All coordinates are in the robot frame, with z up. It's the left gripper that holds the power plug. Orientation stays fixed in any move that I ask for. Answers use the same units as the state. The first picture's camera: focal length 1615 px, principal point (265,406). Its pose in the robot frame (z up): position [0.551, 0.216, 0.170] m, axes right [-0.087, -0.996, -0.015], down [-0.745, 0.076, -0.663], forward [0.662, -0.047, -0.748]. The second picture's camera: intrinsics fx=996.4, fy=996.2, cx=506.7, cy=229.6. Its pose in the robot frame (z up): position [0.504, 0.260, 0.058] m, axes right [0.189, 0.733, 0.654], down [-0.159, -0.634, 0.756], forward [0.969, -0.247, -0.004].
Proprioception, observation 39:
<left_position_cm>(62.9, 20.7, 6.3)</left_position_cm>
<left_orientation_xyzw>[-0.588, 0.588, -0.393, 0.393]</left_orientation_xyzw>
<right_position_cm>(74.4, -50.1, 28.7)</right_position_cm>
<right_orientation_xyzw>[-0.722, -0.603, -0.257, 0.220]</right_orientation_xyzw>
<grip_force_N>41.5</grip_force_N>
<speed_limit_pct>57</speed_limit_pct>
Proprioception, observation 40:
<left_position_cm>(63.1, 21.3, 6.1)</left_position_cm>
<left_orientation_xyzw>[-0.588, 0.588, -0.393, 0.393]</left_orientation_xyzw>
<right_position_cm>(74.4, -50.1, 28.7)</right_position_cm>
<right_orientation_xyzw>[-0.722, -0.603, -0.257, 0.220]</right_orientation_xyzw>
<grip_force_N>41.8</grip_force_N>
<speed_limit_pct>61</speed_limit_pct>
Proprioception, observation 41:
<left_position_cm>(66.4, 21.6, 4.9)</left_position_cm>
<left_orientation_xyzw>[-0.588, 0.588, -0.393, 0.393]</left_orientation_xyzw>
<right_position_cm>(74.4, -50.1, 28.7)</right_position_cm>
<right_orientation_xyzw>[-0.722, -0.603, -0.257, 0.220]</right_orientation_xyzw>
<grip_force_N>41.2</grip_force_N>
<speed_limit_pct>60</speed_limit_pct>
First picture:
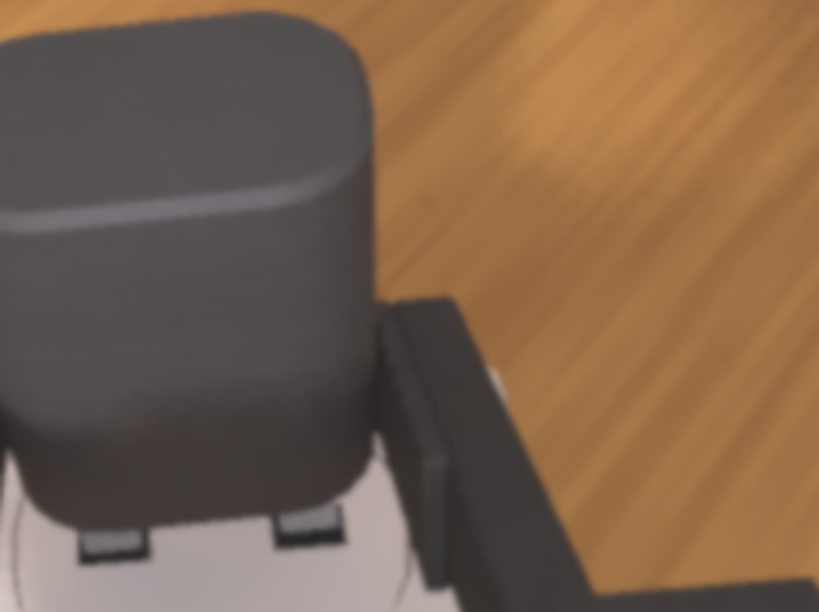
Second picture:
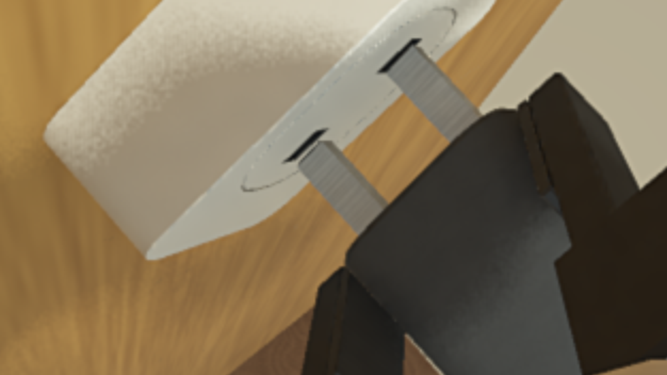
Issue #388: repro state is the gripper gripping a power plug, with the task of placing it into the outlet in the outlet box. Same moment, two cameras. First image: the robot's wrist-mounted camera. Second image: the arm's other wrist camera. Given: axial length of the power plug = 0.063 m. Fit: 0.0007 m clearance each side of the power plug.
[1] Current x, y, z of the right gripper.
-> (74.4, -50.1, 28.7)
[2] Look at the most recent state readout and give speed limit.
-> 60%
